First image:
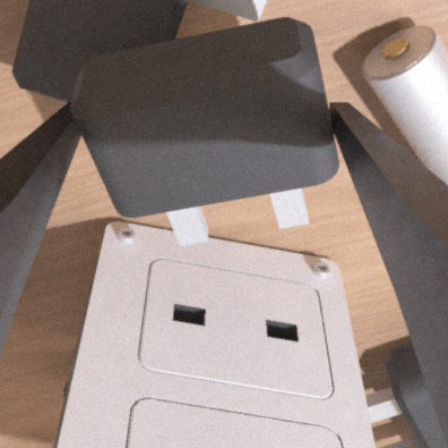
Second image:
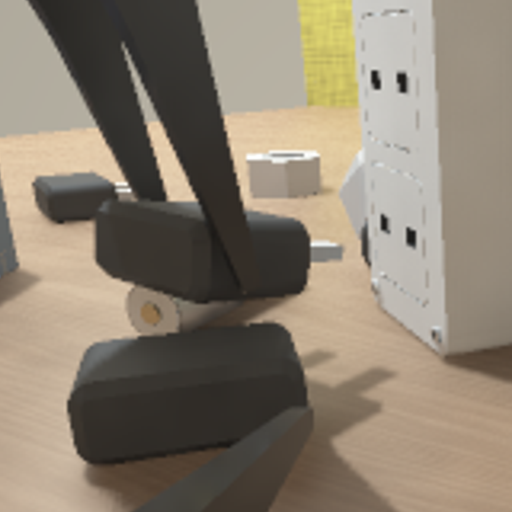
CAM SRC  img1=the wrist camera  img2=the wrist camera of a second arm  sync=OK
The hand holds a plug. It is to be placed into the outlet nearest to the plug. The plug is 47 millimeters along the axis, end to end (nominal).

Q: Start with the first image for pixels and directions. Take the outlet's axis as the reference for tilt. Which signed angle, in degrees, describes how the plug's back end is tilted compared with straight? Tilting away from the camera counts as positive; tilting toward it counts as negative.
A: -16°
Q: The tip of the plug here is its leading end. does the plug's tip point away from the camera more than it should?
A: yes
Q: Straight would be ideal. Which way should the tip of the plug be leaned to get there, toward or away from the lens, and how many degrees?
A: Toward the lens, 16°
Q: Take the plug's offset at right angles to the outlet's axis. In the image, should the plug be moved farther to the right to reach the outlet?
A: Yes
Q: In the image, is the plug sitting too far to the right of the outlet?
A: No
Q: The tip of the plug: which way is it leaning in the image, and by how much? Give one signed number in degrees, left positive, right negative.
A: -22°
